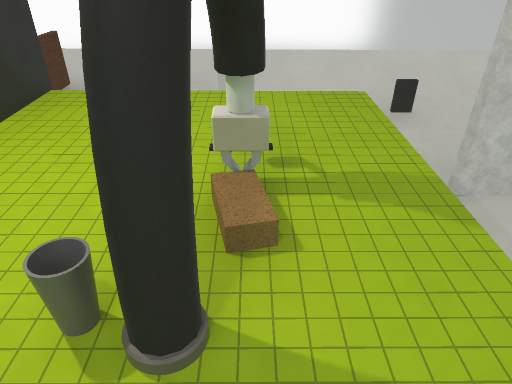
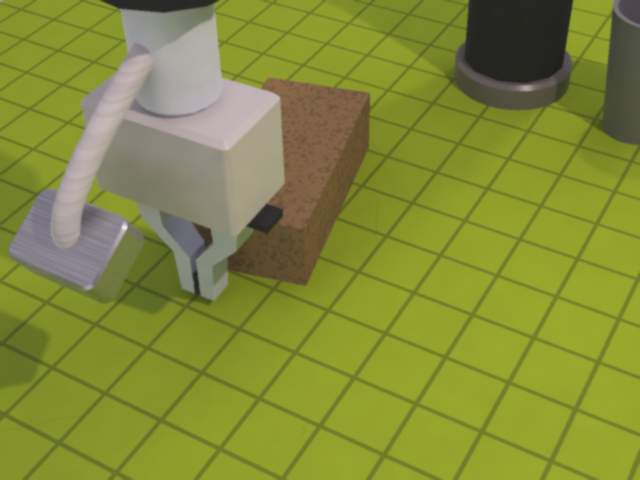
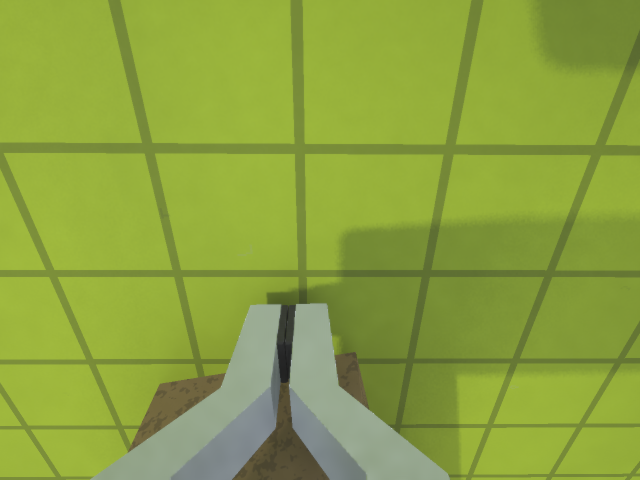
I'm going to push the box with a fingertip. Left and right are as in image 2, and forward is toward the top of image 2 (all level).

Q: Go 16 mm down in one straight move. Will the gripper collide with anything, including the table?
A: Yes.
